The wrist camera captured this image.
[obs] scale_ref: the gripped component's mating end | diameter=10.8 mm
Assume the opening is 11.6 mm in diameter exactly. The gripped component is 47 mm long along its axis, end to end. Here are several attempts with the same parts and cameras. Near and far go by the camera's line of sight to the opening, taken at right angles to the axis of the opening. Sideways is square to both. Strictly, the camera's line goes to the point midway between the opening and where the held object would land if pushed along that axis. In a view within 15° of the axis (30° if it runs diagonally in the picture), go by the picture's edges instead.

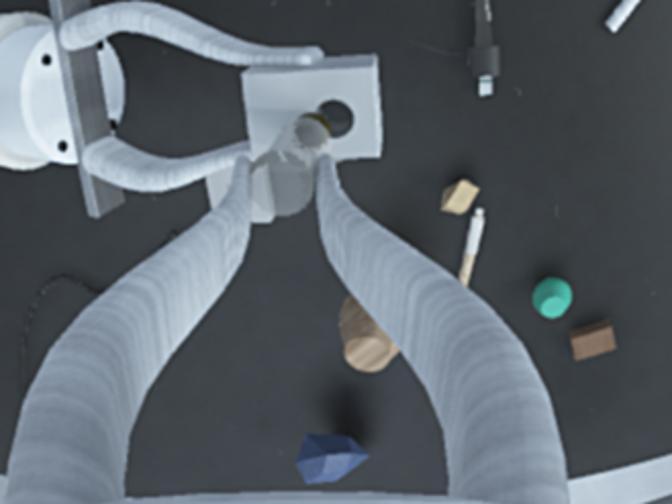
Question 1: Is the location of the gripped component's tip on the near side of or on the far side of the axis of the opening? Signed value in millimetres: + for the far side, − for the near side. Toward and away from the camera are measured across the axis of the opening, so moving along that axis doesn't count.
4.9

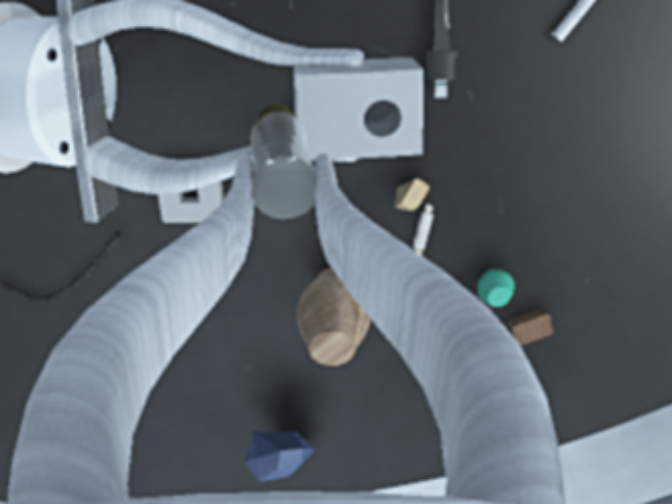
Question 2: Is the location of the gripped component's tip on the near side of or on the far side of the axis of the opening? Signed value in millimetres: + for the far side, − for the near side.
-9.8

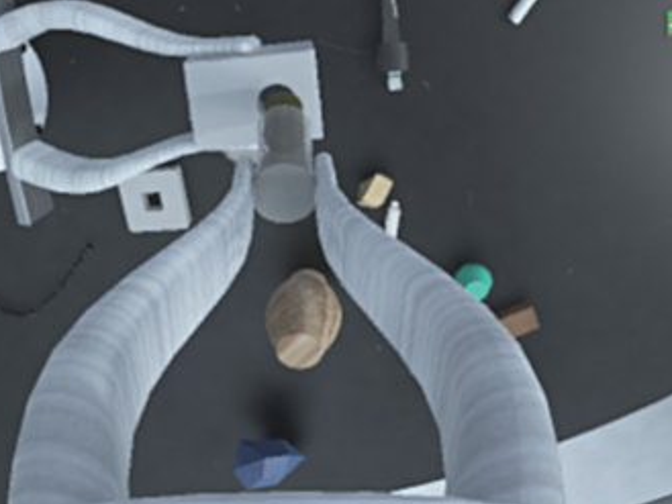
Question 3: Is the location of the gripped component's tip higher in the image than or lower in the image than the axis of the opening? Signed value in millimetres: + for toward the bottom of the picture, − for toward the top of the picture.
0.0

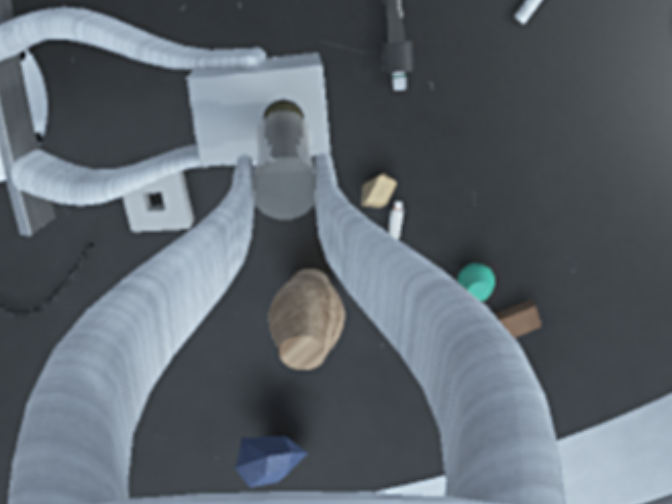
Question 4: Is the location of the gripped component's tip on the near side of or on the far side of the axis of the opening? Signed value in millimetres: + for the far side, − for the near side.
0.0

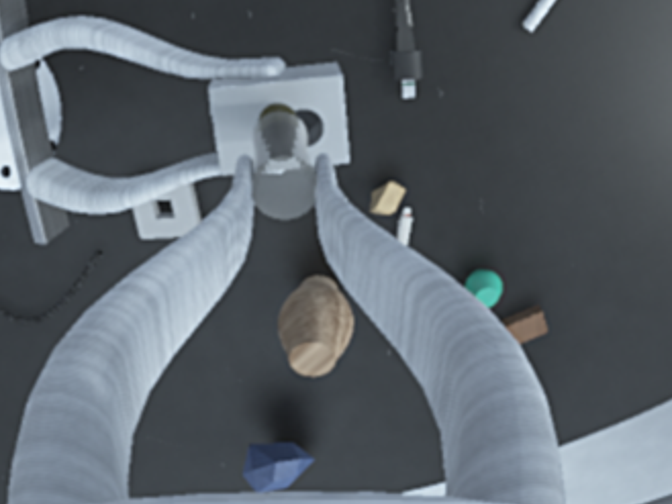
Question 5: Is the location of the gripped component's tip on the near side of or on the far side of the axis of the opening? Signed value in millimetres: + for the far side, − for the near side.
-2.9
